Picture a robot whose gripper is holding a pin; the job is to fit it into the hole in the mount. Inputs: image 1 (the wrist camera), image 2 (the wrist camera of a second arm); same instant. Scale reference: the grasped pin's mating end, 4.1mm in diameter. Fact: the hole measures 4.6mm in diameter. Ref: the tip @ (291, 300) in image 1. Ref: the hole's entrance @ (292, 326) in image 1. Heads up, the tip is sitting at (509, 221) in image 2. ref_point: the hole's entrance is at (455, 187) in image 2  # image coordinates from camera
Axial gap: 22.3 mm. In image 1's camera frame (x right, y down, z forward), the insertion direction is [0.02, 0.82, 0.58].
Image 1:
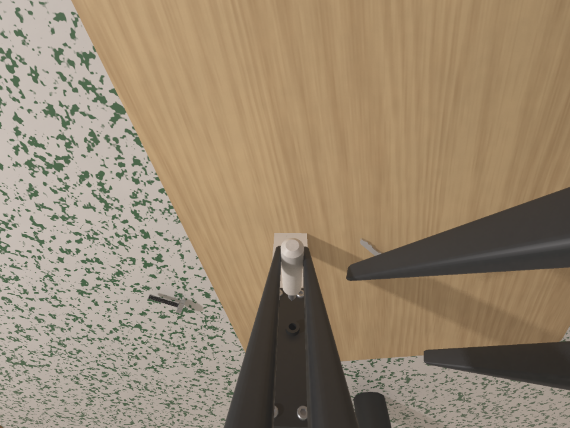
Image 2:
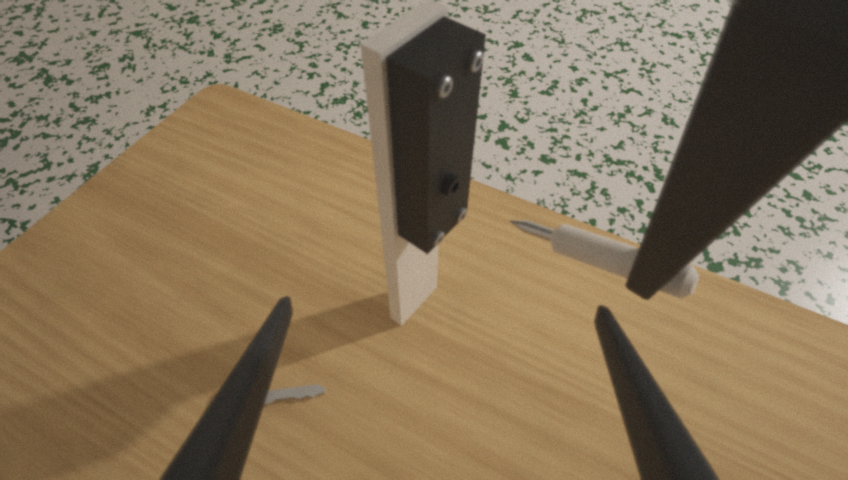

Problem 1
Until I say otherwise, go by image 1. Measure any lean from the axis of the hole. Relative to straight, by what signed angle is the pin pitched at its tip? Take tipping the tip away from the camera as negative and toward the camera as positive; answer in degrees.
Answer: -17°
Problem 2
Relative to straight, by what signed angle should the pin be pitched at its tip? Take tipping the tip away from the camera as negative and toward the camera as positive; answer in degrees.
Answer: +17°
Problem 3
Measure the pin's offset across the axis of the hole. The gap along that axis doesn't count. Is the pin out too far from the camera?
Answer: Yes
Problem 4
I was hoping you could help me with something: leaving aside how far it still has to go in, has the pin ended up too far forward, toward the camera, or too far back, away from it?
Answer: back
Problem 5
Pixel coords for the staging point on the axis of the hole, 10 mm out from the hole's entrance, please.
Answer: (292, 316)
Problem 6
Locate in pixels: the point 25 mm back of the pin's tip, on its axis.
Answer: (292, 280)
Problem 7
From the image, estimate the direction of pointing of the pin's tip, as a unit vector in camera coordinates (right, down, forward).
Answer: [0.02, 0.61, 0.79]
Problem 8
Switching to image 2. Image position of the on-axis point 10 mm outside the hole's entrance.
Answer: (478, 201)
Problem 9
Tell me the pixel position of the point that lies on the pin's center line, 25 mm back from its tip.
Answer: (579, 245)
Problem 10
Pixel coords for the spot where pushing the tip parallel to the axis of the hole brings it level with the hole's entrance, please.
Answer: (455, 189)
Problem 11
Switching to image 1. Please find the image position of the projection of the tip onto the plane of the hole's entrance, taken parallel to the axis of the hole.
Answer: (291, 324)
